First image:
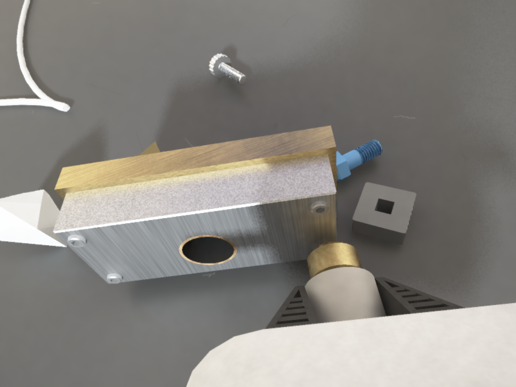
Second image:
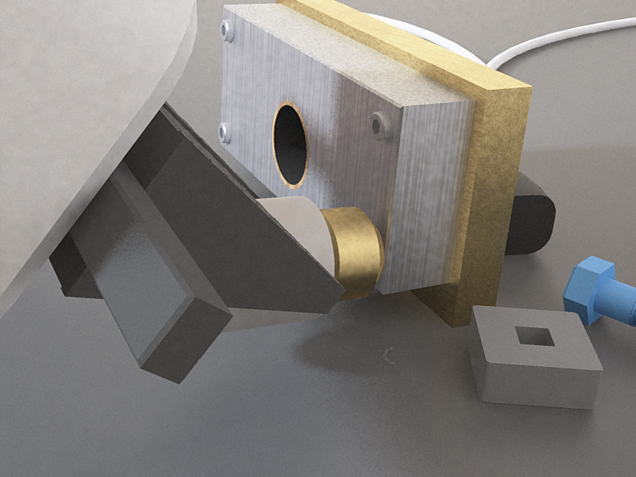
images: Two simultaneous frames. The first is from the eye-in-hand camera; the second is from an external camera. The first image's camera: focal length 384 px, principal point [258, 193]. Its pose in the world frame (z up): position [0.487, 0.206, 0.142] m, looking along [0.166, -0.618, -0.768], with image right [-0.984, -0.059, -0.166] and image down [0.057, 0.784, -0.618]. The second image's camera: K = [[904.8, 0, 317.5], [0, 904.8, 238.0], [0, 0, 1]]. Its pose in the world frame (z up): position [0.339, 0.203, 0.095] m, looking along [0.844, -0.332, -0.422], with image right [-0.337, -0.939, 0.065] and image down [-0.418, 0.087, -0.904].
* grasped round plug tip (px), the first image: [330, 251]
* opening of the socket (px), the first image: [208, 250]
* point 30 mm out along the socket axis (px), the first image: [204, 334]
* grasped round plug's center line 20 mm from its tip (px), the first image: [343, 302]
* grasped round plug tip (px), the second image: [366, 251]
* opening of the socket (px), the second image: [289, 145]
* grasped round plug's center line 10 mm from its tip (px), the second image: [322, 256]
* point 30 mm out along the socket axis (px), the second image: [164, 157]
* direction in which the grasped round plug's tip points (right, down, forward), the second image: [0.88, -0.09, 0.47]
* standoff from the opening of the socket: 2.6 mm
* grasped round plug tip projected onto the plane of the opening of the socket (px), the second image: [378, 249]
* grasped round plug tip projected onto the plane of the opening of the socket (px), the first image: [329, 245]
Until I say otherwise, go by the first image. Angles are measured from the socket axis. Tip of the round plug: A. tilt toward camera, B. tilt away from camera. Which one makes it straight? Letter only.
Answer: A
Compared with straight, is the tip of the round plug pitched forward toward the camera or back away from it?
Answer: The tip is pitched back away from the camera.
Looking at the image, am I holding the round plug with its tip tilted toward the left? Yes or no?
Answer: Yes
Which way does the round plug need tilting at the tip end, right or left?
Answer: Right
